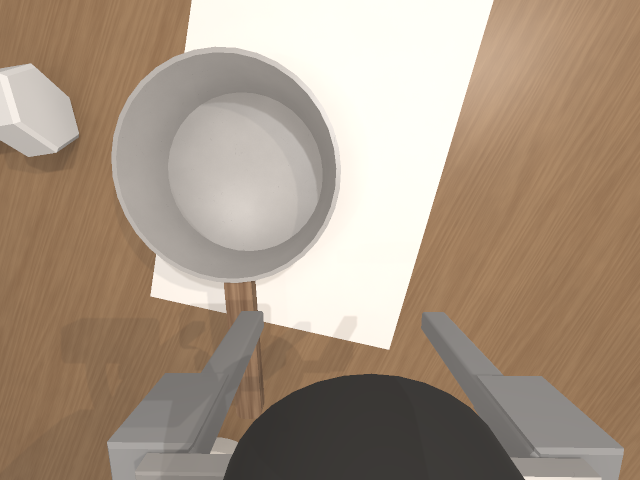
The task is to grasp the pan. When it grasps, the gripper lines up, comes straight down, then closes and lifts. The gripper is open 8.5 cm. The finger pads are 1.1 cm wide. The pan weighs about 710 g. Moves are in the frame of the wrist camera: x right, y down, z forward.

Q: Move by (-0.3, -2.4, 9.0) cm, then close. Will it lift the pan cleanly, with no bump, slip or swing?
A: No
